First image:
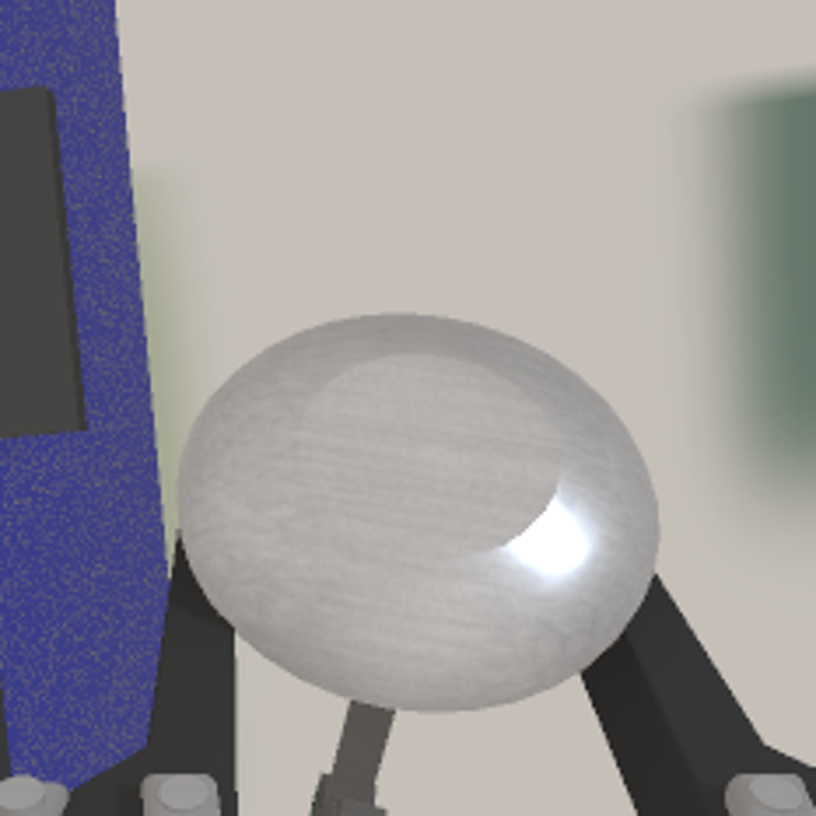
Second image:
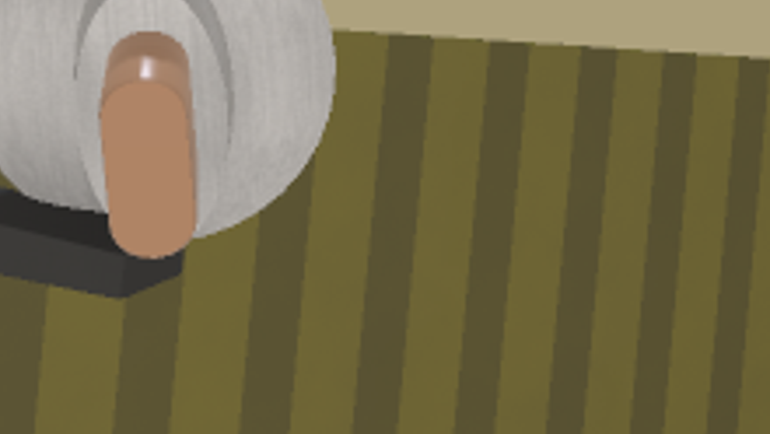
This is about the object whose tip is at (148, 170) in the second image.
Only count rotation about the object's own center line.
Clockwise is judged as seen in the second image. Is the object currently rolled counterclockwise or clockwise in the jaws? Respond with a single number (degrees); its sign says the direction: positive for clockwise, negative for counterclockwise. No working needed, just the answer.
-10.8
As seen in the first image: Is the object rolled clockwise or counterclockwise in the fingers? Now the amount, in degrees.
Clockwise, 10.8°
